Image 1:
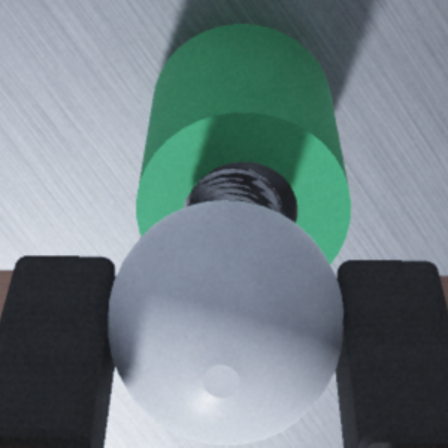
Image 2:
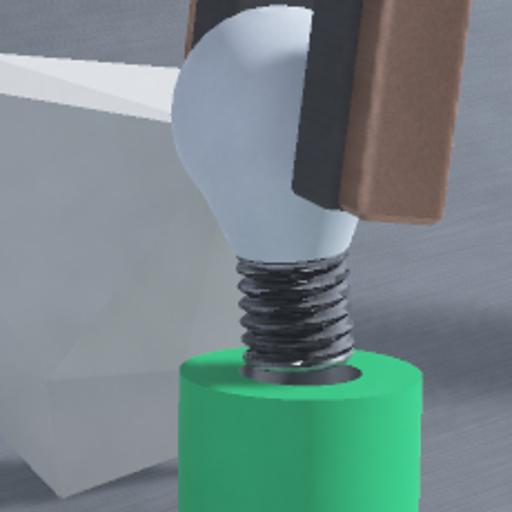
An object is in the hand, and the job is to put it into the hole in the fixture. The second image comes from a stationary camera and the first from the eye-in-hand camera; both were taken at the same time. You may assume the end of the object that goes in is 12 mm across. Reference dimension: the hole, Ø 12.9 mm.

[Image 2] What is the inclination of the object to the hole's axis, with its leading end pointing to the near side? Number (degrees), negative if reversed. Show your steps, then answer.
Leading end at [299, 358]
30 mm back along its center line: [278, 76]
If it were straight, that would be at [304, 72]
The difference has a component of 3.1 px to the near side
At about 1.55 px/mm, that's 3.1 / 1.55 = 2.0 mm
Its rear end leans asin(2.0 / 30) = 4° that way, so its leading end points to the far side
Answer: -4

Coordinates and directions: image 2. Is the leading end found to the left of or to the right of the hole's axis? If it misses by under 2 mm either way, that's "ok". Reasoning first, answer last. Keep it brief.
Leading end at [299, 358], hole at [300, 372]
Gap along the axis ≈ 1.8 mm
Pushed straight in, it lands at [298, 374]
Its miss has a component of 1.8 px left
Scale that way ≈ 9.58 px/mm
Offset = 1.8 / 9.58 = 0.2 mm
Answer: ok

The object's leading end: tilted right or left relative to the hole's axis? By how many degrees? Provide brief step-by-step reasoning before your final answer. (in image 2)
Leading end at [299, 358]
30 mm back along its center line: [278, 76]
If it were straight, that would be at [304, 72]
The difference has a component of 25.4 px left
At about 9.82 px/mm, that's 25.4 / 9.82 = 2.6 mm
Its rear end leans asin(2.6 / 30) = 5° that way, so its leading end points right
Answer: 5° right

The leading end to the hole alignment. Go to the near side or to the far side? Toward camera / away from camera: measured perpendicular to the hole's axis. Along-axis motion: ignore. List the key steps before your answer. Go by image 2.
Image 2: leading end at [299, 358], hole at [300, 372]
Image 1: leading end at [233, 213], hole at [243, 211]
Let g be the gap along the axis, d the offset away from image 2's camera, and s the offset to the right in image 2
s ≈ -0.2 mm
In image 2 it looks 1.5 mm out along the axis: 0.97 g + 0.22 d = 1.5
In image 1 it looks -1.1 mm across the axis (right is positive): 0.92 d - 0.39 s = -1.1
Solving: g = 1.8 mm, d = -1.3 mm
Answer: far side

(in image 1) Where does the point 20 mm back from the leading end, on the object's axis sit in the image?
[227, 291]

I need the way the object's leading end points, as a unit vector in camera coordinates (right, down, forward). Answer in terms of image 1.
[0.04, -0.22, 0.98]

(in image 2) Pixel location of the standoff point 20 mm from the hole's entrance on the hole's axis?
[304, 184]

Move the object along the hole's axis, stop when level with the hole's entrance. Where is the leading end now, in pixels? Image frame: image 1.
[233, 206]
